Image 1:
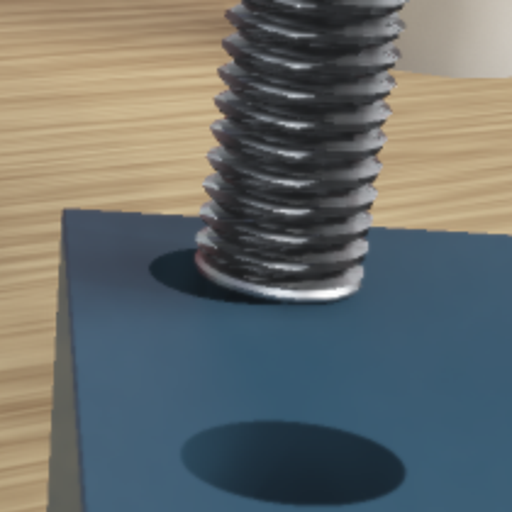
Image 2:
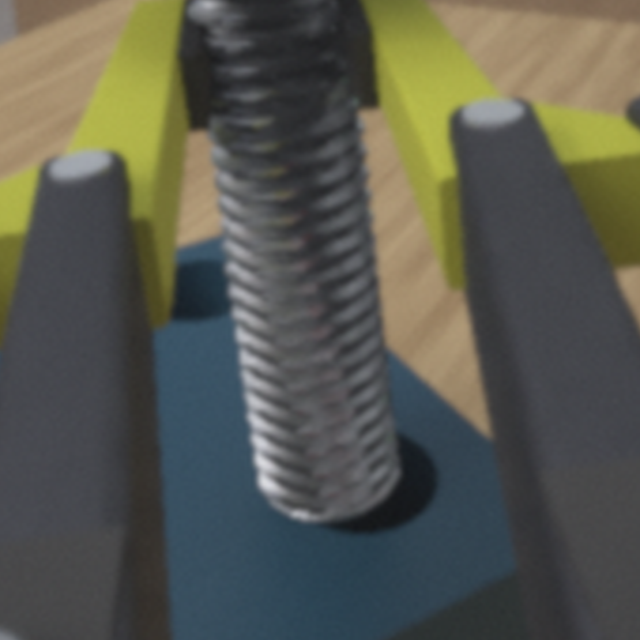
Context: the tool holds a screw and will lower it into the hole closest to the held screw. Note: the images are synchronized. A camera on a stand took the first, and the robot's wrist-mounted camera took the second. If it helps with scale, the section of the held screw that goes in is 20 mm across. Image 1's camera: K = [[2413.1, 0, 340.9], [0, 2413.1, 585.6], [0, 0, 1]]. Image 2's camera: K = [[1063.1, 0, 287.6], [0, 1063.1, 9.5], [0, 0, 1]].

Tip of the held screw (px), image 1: [277, 276]
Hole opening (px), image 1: [241, 275]
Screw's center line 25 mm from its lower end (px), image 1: [309, 61]
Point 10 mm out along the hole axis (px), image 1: [248, 190]
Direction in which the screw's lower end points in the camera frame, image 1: [-0.15, 0.89, 0.43]
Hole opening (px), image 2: [361, 476]
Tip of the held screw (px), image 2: [329, 473]
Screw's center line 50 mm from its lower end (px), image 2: [287, 142]
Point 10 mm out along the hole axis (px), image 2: [358, 415]
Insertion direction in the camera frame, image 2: [0.05, 0.96, 0.29]
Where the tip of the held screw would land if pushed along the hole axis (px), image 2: [329, 477]
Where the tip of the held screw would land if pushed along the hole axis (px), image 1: [276, 282]
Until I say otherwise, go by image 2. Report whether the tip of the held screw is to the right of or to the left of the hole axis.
Left
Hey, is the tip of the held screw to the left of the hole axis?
Yes
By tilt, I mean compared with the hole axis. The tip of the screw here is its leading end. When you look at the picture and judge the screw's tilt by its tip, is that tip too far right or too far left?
The tip is too far right.
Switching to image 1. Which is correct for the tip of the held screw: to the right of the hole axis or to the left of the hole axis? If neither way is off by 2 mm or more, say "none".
Right
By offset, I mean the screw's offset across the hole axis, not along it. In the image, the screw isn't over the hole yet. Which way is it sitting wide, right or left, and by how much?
Right, 4.1 mm
